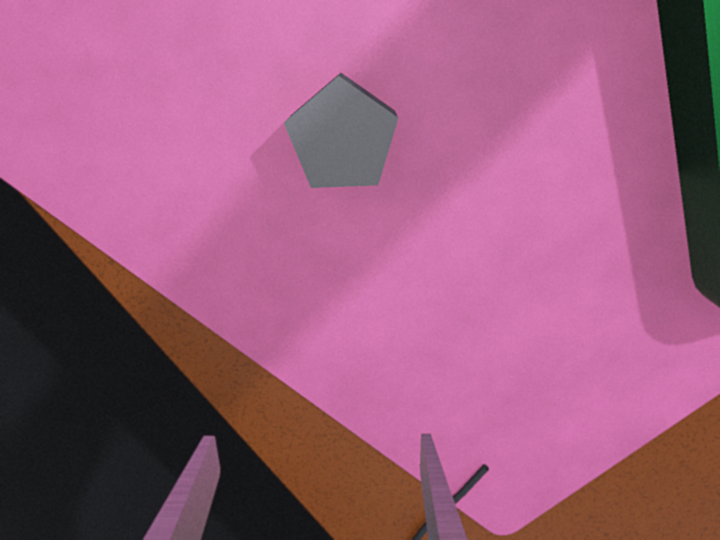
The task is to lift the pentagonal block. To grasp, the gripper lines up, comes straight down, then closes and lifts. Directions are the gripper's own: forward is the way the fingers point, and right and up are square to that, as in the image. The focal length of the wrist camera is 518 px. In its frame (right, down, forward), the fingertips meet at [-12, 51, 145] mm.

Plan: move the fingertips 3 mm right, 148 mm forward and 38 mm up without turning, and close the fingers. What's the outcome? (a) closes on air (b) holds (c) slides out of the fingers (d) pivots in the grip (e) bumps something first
b
